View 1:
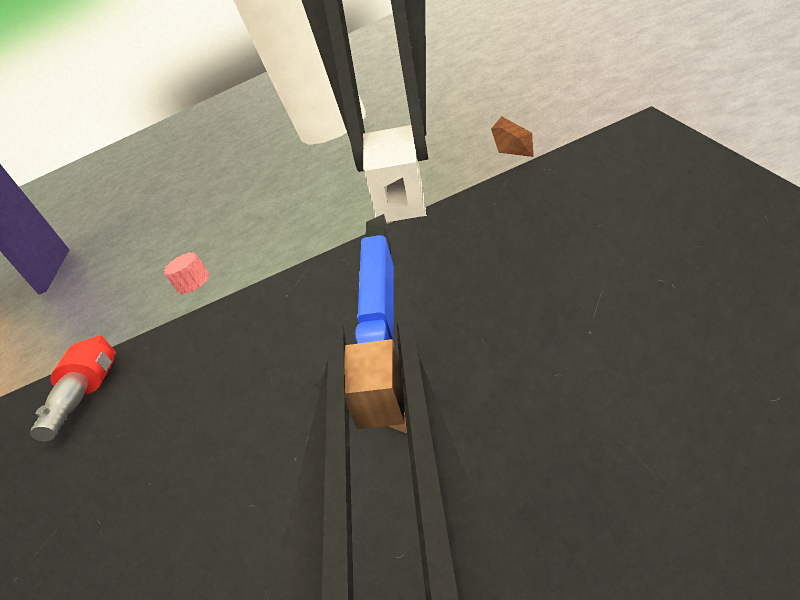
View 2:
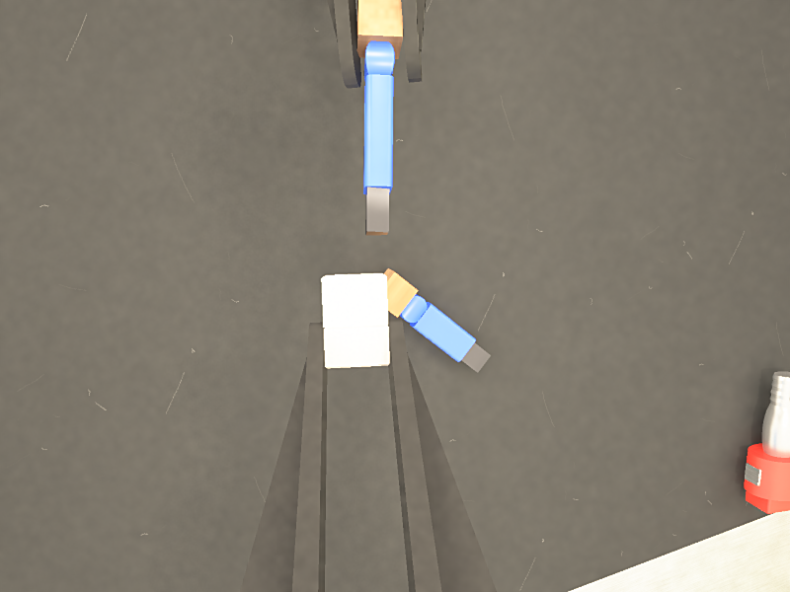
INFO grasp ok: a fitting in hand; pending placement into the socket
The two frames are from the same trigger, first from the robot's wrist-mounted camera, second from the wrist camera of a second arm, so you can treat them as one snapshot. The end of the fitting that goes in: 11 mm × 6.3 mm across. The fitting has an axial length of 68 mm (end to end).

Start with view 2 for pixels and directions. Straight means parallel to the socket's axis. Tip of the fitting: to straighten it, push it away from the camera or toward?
Away

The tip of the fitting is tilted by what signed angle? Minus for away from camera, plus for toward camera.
+4°

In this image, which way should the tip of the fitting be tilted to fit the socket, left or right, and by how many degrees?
Right, 3 degrees

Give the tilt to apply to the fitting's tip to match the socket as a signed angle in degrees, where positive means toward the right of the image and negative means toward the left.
+3°

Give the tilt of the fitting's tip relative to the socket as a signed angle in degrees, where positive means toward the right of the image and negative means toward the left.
-3°

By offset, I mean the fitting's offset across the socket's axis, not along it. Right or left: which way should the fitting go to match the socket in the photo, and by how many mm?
Left, 6.9 mm

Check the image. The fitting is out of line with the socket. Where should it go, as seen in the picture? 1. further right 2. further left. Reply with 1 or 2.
2

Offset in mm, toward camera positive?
-3.9 mm
